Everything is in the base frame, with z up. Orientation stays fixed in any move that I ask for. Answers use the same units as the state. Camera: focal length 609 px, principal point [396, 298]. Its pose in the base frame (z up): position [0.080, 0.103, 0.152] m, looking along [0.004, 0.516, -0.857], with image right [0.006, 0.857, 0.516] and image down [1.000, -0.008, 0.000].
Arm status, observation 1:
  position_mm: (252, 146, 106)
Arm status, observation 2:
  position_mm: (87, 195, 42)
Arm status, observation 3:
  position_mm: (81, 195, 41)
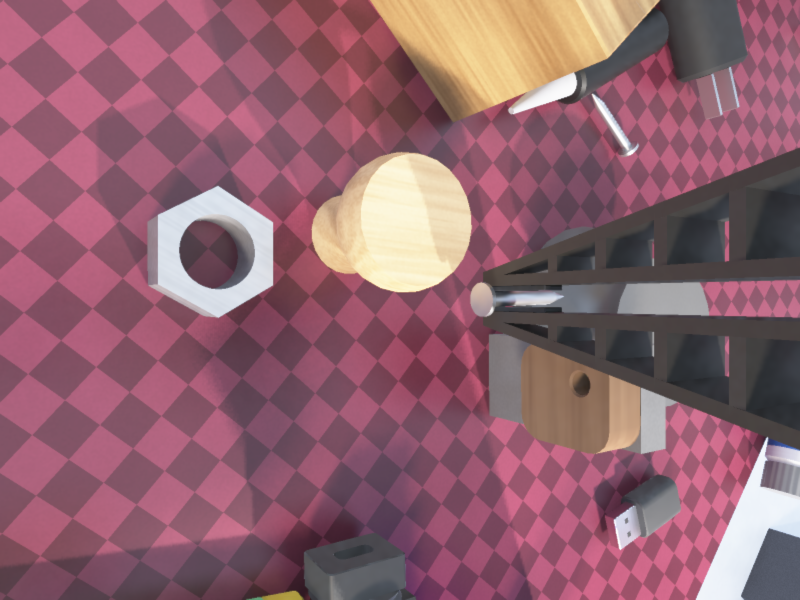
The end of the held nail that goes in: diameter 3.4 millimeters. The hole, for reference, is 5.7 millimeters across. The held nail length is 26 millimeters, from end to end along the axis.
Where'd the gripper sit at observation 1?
(252, 146, 106)
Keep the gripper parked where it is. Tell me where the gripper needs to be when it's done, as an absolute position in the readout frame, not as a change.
(81, 195, 41)
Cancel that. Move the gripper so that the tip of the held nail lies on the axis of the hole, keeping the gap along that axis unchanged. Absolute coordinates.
(102, 195, 44)
